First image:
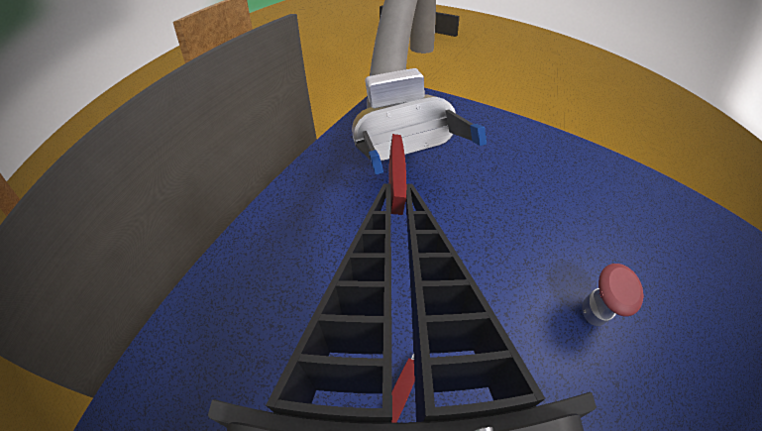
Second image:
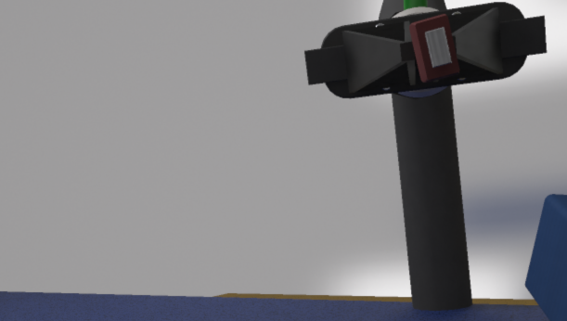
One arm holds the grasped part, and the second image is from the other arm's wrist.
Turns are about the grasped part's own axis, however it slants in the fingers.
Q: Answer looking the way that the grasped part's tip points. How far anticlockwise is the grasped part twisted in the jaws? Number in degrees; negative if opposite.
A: -7

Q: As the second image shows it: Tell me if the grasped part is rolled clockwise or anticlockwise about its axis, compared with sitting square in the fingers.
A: Anticlockwise

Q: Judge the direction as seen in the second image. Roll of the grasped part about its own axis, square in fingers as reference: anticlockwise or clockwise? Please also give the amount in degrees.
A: 7 deg anticlockwise
